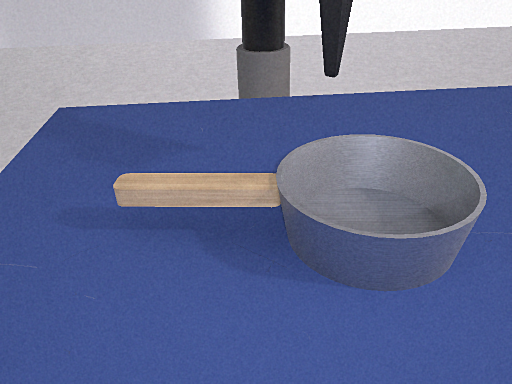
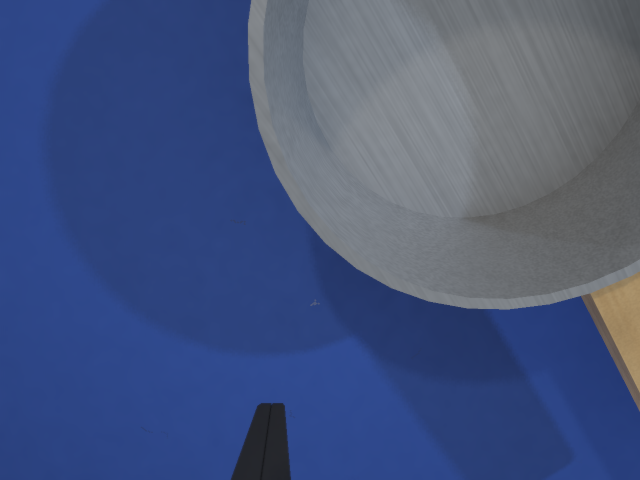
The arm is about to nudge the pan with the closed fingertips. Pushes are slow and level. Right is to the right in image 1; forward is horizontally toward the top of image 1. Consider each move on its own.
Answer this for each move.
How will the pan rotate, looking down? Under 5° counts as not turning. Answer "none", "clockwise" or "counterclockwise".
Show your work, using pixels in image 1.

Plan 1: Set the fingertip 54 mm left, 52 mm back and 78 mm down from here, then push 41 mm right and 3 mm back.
Center of mass: (359, 212)
Path: (266, 196) to (319, 197)
Looking along the push, its line passes 31 mm left of the center of mass.
Pushing on the left turns it clockwise.
Answer: clockwise

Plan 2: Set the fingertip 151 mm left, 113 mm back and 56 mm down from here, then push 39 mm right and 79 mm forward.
Center of mass: (359, 212)
Path: (116, 220) to (192, 161)
Looking along the push, its line passes 134 mm left of the center of mass.
Pushing on the left turns it clockwise.
Answer: clockwise

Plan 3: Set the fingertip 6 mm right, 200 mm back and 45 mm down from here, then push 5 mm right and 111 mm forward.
Center of mass: (359, 212)
Path: (403, 307) to (363, 181)
Looking along the push, its line passes 1 mm right of the center of mass.
That leaves almost no lever to turn it.
Answer: none
